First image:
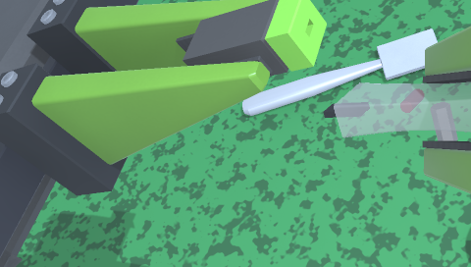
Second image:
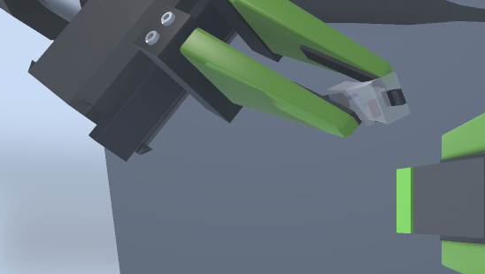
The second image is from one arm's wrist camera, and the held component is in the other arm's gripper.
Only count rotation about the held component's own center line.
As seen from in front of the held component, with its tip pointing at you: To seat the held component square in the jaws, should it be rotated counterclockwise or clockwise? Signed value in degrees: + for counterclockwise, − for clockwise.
27
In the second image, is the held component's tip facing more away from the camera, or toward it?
toward
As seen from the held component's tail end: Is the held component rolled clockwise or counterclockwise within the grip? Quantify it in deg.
27 deg counterclockwise
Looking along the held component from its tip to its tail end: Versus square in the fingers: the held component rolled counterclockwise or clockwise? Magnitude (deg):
27 deg clockwise
